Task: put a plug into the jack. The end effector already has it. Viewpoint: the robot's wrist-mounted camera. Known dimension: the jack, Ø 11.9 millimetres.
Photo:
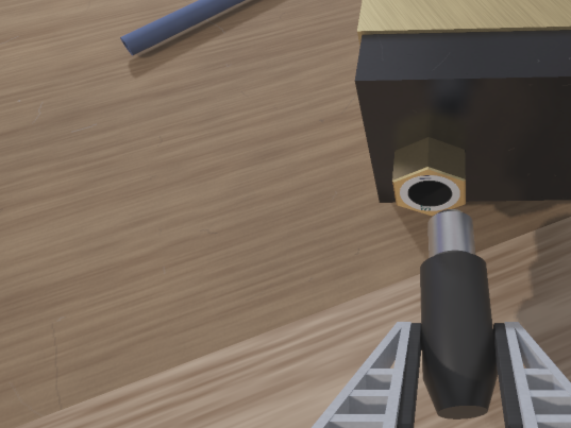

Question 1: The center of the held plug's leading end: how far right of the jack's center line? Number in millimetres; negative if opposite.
+5.2

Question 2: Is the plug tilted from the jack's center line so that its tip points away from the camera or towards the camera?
Towards

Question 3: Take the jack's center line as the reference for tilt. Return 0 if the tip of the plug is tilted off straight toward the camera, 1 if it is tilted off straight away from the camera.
0

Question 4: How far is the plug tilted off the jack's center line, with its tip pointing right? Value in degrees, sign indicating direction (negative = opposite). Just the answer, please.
-3

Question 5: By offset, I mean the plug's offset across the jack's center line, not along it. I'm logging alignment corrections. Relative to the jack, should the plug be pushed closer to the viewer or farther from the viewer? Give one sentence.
It should be pushed farther from the viewer.

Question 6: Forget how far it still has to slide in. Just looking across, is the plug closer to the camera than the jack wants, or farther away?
closer
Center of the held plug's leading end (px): (449, 217)
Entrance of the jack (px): (429, 193)
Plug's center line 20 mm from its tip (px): (454, 291)
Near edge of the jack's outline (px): (429, 180)
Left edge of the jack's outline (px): (407, 193)
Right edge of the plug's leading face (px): (465, 216)
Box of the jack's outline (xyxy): [407, 180, 452, 206]
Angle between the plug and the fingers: 41°
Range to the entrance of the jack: 15.4 cm
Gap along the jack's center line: 8.9 mm
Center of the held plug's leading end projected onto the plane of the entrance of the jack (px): (449, 189)
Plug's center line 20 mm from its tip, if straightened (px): (450, 290)
